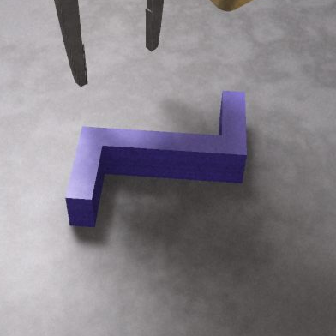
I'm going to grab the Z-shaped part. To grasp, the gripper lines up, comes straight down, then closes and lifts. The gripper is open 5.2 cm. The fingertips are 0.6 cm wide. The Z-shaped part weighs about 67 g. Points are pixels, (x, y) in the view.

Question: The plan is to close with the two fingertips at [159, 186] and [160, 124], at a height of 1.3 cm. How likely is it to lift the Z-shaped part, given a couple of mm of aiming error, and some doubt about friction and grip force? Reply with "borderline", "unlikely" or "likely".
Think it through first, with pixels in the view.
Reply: Way in: clear.
The fingers overlap it by 1.4 cm from their tips.
Width at the pads: 1.4 cm
Once gripped, the pads press on it head-on.
Weight: about 67 g
Center of mass: [162, 155], 0.1 cm horizontally from the middle of where it's gripped
The pads can hold that.
Answer: likely
